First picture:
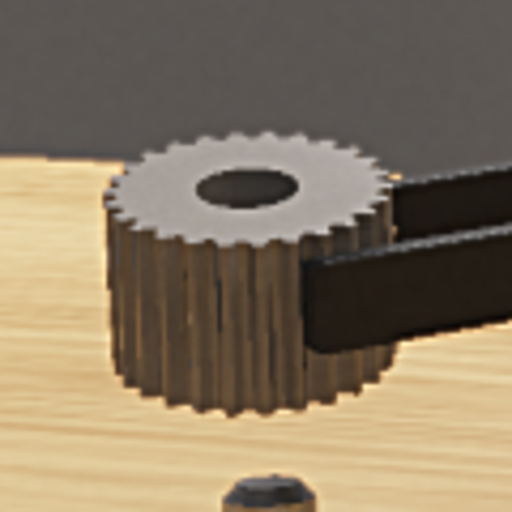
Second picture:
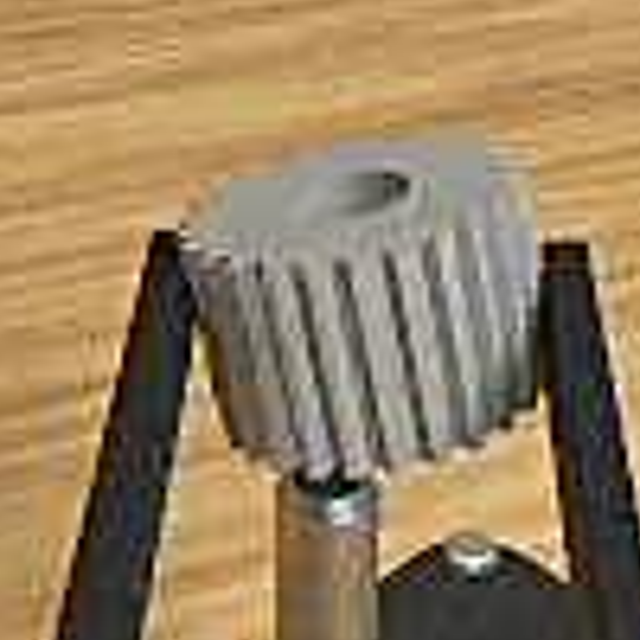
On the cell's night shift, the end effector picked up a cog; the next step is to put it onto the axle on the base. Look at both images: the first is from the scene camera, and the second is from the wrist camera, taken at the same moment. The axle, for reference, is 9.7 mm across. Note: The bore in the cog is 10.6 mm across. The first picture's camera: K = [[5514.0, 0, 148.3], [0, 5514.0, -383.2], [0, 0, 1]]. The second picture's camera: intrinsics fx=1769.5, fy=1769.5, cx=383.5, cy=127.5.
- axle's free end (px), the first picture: (268, 481)
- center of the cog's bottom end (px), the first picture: (254, 355)
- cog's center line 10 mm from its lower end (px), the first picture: (250, 265)
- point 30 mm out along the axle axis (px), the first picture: (252, 188)
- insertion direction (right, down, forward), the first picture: [0.05, 1.00, 0.05]
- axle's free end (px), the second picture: (327, 477)
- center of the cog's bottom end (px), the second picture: (387, 389)
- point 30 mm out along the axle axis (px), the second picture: (331, 190)
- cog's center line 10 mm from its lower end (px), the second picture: (366, 286)
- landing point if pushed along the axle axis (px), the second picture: (384, 497)
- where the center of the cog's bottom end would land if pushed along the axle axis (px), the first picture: (260, 469)
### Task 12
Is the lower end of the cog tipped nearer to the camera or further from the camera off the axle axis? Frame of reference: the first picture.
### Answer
further
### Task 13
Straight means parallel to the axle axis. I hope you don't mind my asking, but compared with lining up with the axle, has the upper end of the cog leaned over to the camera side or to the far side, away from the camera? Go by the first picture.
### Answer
Camera side
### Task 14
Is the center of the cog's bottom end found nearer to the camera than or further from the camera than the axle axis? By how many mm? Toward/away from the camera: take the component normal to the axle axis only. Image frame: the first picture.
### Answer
5.8 mm further
